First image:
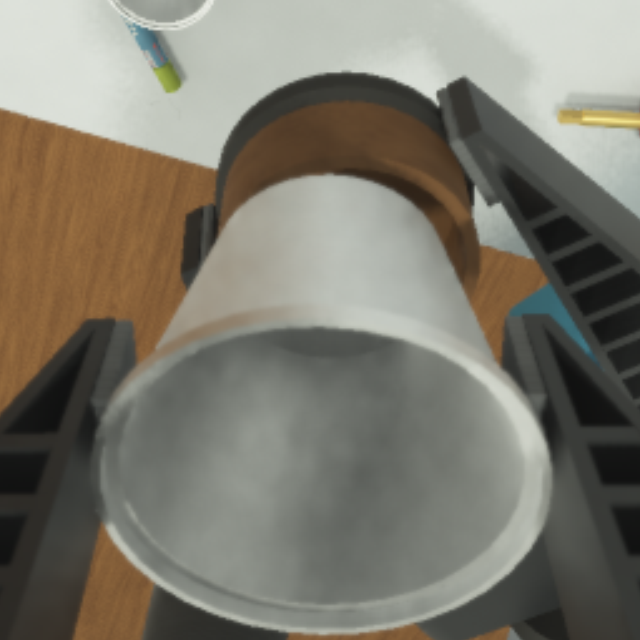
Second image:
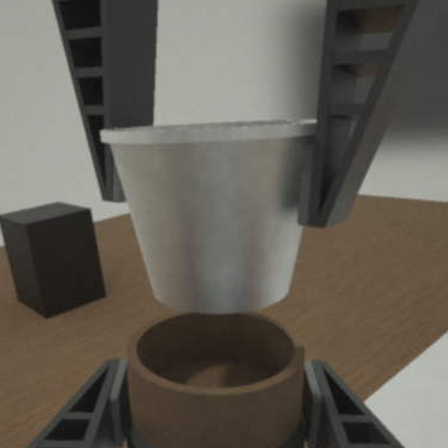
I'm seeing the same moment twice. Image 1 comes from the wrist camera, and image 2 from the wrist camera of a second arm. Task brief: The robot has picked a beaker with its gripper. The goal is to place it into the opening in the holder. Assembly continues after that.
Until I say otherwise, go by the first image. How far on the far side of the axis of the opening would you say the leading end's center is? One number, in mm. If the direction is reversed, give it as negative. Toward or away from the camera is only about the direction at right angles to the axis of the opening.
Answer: -7.9

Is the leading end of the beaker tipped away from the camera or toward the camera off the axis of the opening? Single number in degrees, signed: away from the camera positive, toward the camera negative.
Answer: 0.0

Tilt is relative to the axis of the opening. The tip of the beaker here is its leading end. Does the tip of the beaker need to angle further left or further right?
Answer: Further left

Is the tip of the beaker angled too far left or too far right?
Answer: Too far right

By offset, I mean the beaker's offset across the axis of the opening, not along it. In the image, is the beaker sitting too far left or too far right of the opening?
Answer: Left

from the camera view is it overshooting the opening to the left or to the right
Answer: to the left
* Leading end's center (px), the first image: (329, 271)
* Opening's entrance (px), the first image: (348, 268)
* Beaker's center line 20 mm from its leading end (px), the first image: (325, 380)
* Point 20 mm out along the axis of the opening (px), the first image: (352, 365)
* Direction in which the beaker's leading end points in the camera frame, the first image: [0.02, -0.49, 0.87]
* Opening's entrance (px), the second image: (215, 343)
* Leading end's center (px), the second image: (220, 286)
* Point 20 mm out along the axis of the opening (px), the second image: (215, 258)
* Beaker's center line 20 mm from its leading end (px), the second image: (218, 201)
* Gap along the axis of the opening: 10.4 mm
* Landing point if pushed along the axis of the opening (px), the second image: (220, 327)
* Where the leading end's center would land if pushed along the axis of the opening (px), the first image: (328, 225)

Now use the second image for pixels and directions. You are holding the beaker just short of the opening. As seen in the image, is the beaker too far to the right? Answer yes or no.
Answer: Yes

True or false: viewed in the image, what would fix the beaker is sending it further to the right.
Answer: False

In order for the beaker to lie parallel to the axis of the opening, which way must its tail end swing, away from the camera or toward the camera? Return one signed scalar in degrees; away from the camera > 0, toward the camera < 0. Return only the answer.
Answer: -1.1
